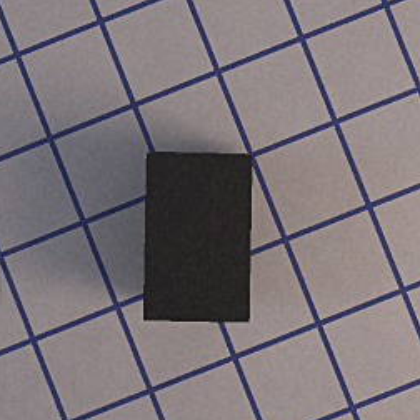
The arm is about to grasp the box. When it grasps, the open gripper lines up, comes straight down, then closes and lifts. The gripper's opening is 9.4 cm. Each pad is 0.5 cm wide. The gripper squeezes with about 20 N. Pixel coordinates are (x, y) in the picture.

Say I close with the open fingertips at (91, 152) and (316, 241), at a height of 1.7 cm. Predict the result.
It's held firmly, and lifts cleanly.
